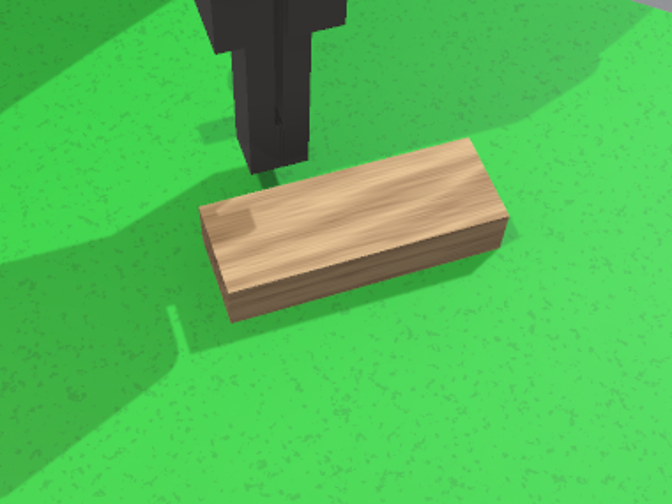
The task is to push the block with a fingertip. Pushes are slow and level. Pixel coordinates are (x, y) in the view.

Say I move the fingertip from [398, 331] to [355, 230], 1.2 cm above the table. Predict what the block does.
It slides along with almost no turn.
